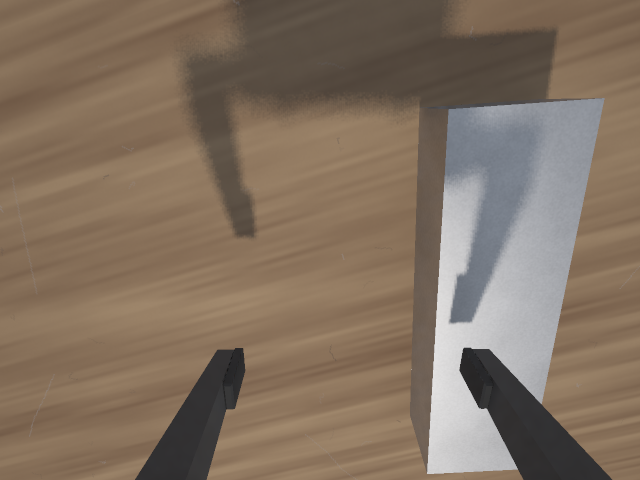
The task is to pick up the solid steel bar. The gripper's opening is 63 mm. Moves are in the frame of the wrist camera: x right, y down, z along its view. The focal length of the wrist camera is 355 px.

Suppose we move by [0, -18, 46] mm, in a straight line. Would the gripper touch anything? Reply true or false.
true
